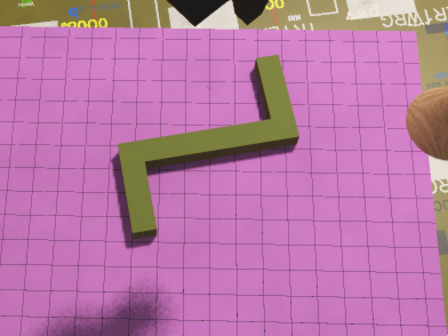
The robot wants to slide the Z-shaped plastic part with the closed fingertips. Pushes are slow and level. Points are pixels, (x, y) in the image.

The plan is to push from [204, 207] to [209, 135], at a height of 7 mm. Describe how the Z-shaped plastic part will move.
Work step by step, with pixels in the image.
In the image, it goes mostly up.
The center of mass is at [208, 144].
The push's line passes through the center of mass.
Pushing up, through the center of mass, slides it with almost no turn.
Answer: It slides along with almost no turn.
